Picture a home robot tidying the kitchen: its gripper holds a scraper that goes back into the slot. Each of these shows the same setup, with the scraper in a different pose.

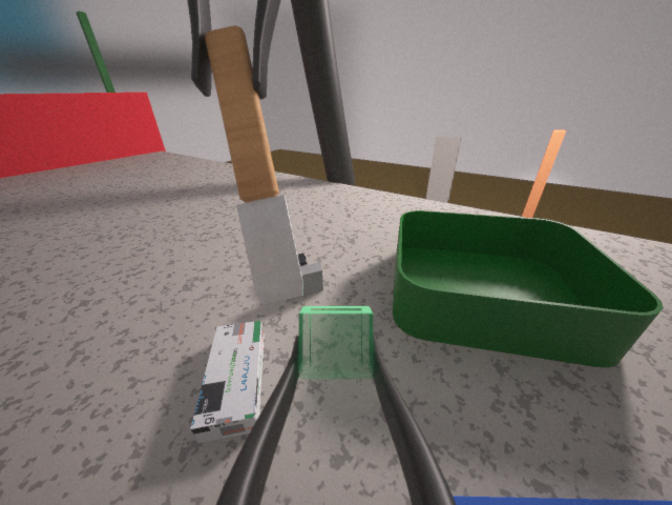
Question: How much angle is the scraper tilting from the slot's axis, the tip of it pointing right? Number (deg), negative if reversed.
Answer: 12
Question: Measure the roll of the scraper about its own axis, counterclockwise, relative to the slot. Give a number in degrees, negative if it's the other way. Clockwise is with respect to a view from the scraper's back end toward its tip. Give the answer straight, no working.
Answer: 0
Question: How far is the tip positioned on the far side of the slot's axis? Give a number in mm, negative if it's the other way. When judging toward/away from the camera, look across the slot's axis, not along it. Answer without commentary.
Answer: -10.2
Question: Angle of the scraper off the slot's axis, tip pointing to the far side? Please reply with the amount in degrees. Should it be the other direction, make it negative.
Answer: -1
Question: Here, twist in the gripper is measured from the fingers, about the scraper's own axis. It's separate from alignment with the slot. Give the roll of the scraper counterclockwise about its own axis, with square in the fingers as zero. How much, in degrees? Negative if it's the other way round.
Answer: 0

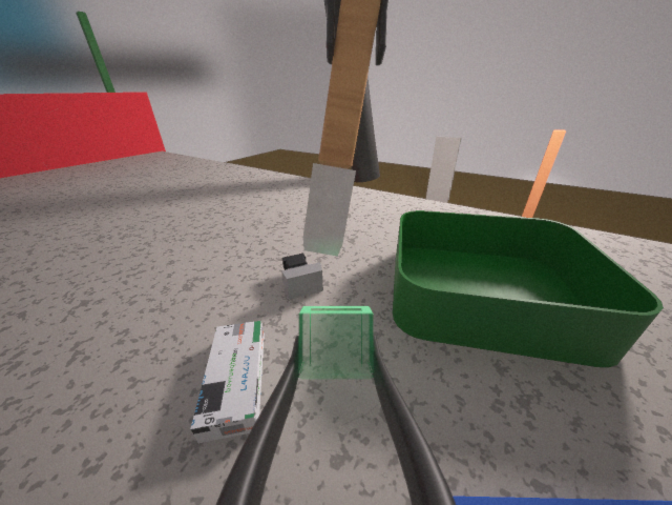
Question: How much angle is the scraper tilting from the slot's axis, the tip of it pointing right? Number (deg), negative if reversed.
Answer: -9
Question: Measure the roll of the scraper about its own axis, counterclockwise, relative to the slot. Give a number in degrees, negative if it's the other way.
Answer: 0
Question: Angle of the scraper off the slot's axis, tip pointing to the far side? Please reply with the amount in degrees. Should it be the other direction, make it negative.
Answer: 14
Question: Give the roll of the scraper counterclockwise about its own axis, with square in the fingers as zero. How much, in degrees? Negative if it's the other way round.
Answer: -1

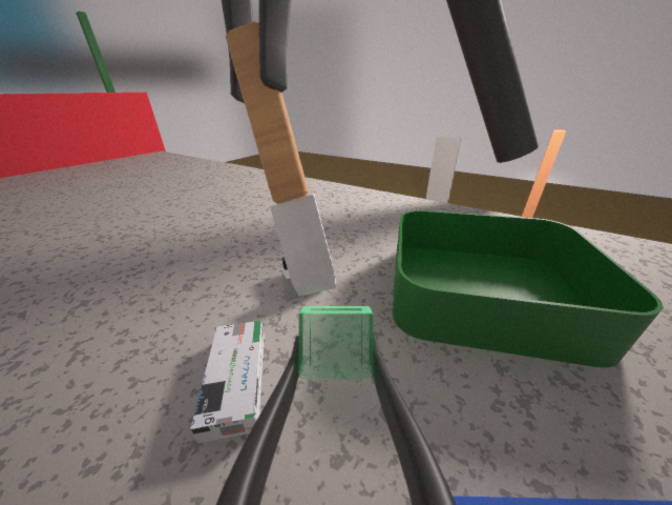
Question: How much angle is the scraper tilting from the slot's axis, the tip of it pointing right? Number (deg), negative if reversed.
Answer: 15
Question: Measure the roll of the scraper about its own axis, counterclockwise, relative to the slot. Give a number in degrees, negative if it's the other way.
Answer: -7
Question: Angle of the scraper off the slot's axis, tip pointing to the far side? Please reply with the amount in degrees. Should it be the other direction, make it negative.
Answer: 6
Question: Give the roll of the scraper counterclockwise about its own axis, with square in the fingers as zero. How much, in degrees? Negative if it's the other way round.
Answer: 32

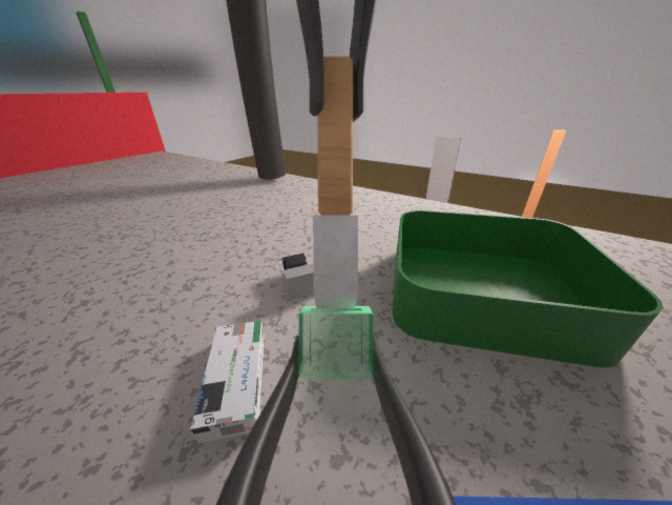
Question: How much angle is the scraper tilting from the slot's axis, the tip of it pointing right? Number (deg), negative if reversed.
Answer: 0
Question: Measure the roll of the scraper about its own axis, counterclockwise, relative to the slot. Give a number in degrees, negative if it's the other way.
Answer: 0
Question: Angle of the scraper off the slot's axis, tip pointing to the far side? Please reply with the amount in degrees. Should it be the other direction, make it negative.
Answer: 0
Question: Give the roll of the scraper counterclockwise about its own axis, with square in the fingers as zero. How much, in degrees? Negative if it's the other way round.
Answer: -24

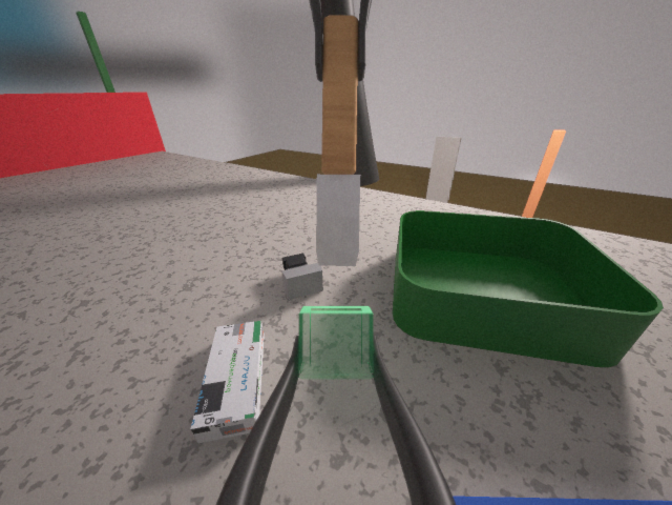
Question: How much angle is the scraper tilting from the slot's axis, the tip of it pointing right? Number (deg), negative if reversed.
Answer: -1
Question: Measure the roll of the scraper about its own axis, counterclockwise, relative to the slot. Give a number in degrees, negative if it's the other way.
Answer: -1
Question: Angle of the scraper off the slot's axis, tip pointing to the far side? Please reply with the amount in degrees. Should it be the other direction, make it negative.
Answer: 1
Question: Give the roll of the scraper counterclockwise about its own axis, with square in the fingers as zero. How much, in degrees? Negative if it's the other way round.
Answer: 0

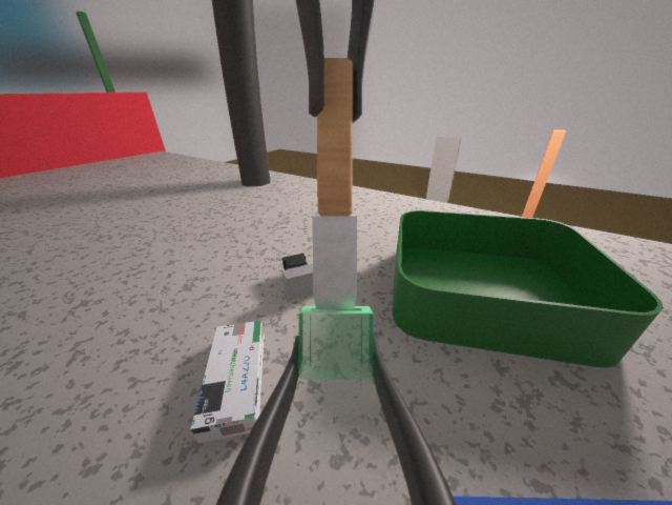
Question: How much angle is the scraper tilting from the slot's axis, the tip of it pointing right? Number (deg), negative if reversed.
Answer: 0
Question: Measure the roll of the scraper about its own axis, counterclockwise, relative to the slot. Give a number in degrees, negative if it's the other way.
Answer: 0
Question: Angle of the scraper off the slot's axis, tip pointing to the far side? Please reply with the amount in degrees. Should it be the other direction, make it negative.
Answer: 0
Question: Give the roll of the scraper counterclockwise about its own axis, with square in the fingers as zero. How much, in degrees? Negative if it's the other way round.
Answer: -28

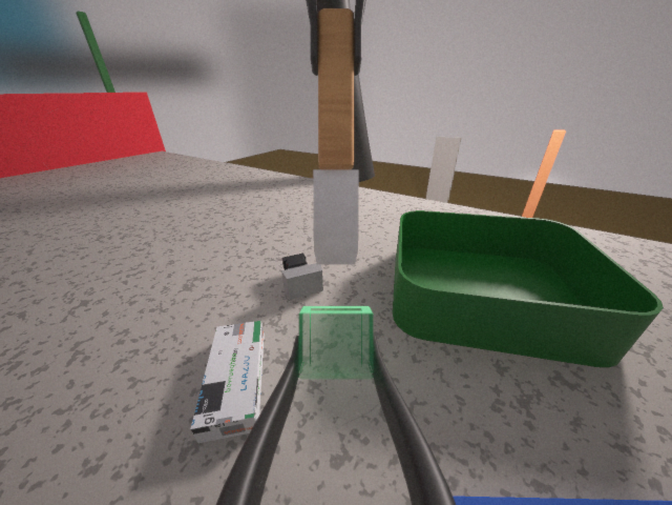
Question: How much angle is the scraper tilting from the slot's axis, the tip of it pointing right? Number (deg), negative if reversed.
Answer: 0
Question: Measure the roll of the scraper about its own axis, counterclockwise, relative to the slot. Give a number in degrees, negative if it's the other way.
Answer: 0
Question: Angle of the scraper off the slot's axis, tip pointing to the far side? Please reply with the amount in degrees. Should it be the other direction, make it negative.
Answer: 0
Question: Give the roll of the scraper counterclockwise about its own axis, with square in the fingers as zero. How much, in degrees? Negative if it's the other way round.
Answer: 0
